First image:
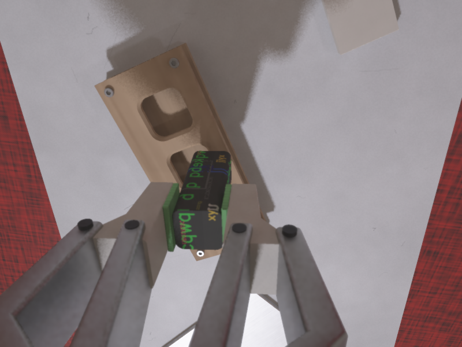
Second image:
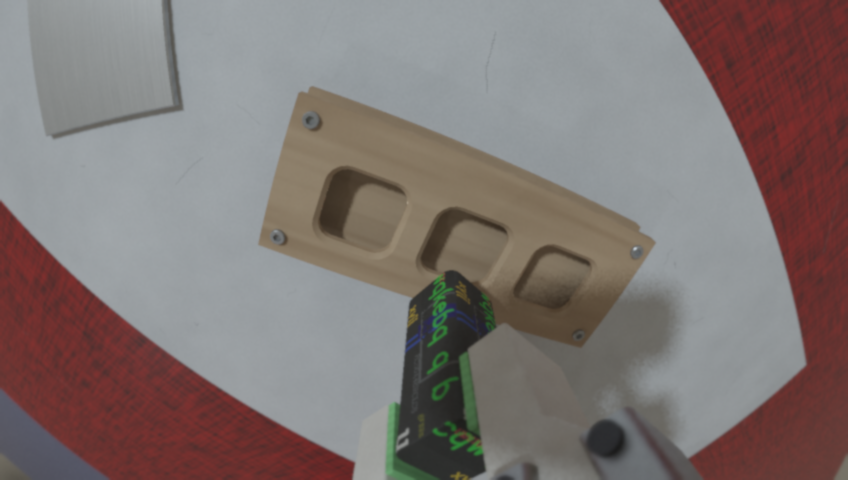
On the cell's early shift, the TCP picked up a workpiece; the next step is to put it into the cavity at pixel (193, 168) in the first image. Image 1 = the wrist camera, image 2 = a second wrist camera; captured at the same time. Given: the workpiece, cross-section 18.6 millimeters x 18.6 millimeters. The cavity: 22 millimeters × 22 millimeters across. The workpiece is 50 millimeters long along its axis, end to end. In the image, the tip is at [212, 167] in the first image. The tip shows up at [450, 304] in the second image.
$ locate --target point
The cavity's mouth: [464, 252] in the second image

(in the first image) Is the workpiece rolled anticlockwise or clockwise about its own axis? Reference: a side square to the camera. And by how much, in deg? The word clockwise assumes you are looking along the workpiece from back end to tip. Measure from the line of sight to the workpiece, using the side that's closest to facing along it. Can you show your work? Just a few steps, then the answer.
Across its tip, its midline runs from [194, 167] to [231, 167]
Square to the camera, that would run from [194, 163] to [230, 171]
So it's rolled about 14° anticlockwise
=> anticlockwise, 14°
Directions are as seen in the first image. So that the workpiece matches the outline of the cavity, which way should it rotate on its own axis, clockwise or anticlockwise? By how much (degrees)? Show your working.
Across its tip, its midline runs from [194, 167] to [231, 167]
Matched to the cavity, that would run from [195, 173] to [229, 161]
So it's rolled about 22° clockwise
=> anticlockwise, 22°
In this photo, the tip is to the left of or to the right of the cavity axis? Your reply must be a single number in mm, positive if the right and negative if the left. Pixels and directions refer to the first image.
+9.1
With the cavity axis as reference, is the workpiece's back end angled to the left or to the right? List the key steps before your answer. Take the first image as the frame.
Tip at [212, 167]
30 mm back along its center line: [205, 201]
If it were straight, that would be at [203, 198]
The difference has a component of 2.1 px to the right
At about 2.38 px/mm, that's 2.1 / 2.38 = 0.9 mm
Its back end leans asin(0.9 / 30) = 2° that way, so its tip points to the left
=> right
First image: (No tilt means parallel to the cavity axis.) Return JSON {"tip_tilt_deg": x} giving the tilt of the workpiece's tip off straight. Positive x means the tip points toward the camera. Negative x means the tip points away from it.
{"tip_tilt_deg": 2}
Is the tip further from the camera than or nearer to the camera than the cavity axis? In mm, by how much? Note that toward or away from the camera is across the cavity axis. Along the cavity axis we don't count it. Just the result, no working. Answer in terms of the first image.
nearer, 8.8 mm
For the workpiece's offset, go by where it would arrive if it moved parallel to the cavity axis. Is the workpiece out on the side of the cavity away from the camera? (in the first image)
No
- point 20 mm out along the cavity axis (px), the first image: [186, 186]
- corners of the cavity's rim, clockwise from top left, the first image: [165, 157], [203, 143], [220, 178], [184, 191]
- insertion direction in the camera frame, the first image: [0.08, -0.45, 0.89]
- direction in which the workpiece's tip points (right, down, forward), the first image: [0.06, -0.49, 0.87]
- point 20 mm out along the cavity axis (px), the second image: [473, 292]
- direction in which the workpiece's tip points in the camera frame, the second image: [0.01, -0.45, 0.89]
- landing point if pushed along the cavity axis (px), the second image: [448, 286]
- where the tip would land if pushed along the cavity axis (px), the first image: [214, 159]
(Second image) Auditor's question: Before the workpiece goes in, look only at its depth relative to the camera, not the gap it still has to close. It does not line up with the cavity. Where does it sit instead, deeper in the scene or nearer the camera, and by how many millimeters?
Deeper in the scene, 10.9 mm
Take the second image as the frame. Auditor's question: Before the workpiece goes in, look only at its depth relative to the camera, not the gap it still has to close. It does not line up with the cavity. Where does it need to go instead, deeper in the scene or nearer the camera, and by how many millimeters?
Nearer the camera, 10.9 mm
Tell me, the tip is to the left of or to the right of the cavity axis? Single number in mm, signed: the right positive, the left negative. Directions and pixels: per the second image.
-6.4
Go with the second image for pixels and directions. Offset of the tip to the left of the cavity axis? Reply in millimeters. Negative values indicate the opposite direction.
+6.4
